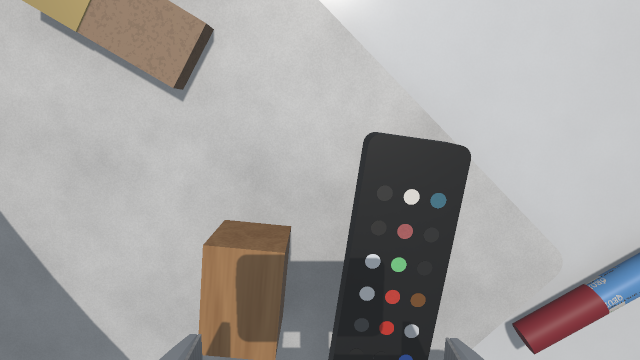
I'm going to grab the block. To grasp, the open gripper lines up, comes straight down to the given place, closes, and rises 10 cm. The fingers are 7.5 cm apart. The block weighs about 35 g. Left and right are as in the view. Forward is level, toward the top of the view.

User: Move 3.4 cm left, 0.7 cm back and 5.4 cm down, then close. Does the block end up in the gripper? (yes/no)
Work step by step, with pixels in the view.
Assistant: Open fingertips: (164, 287) and (328, 289)
Their height above the table: 1.9 cm
Way in: clear.
The fingers overlap it by 1.6 cm from their tips.
Width at the pads: 3.3 cm
Once gripped, the pads press on it about 5° from head-on.
Weight: about 35 g
Center of mass: (248, 285), 0.1 cm horizontally from the middle of where it's gripped
The pads can hold that.
Answer: yes

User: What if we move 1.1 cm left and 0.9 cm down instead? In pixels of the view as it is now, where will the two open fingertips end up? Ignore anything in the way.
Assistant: (177, 330) and (401, 333)

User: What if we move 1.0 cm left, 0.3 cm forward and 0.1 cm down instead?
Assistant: (171, 338) and (412, 342)
